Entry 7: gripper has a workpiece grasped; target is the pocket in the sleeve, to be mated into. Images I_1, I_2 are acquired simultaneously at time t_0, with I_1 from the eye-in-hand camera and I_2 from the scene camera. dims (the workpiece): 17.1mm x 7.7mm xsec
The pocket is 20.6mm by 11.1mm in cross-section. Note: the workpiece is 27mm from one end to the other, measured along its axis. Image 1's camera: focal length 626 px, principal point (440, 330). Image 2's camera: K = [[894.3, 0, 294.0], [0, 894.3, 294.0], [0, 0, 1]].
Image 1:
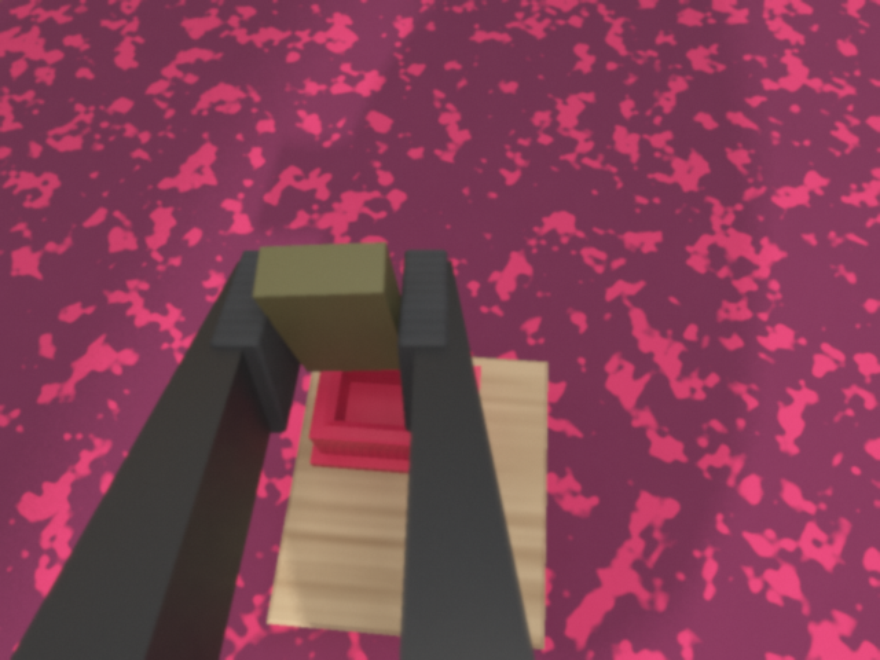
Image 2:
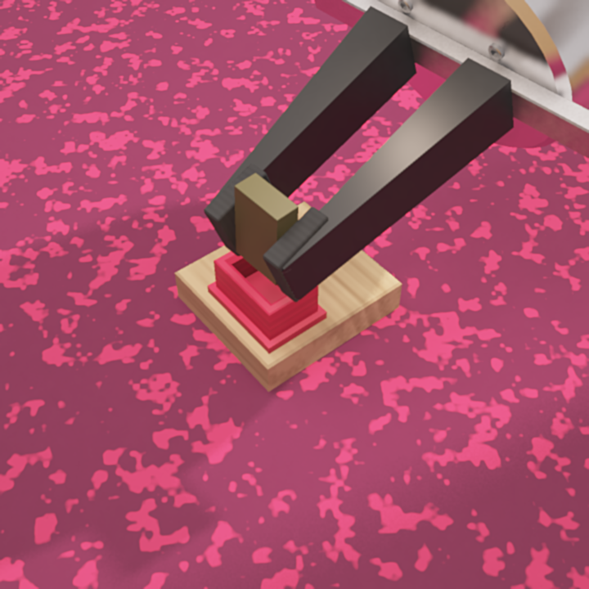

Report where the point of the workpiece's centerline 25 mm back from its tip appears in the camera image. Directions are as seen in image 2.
(266, 201)
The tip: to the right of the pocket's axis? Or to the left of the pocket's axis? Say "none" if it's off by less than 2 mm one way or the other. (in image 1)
Left
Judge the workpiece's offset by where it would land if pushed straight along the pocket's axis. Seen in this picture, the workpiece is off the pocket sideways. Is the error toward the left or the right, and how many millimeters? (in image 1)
Toward the left, 3.3 mm
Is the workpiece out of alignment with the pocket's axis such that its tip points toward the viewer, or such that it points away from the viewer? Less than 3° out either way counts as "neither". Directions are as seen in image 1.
neither
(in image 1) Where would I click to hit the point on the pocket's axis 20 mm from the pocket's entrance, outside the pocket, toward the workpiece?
(380, 350)
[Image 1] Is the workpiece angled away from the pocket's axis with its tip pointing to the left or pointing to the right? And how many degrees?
Right, 3°
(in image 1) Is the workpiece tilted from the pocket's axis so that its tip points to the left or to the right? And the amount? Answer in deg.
Right, 3°
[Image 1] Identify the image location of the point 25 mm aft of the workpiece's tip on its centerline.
(323, 275)
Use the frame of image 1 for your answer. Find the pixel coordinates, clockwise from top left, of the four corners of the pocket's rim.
(341, 361), (450, 368), (446, 426), (332, 418)
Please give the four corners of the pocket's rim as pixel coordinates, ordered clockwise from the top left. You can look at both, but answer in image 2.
(230, 261), (259, 245), (300, 283), (271, 300)
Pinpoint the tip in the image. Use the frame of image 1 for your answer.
(359, 349)
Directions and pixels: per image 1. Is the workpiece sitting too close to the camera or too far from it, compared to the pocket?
Too far
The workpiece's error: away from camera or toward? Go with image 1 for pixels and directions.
Away from the camera.
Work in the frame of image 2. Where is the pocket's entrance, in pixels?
(265, 272)
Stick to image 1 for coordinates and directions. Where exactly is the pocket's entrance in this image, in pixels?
(392, 392)
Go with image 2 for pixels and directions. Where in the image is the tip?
(265, 262)
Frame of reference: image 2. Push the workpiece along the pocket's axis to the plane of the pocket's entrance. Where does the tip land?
(266, 287)
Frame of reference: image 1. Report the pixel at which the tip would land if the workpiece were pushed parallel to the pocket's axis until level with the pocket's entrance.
(367, 373)
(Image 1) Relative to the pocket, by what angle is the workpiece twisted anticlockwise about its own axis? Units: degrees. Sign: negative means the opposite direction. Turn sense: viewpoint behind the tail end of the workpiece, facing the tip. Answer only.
5
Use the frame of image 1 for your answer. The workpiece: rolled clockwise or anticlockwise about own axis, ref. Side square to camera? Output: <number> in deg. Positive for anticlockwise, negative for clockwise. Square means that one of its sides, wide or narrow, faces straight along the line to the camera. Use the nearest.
-27
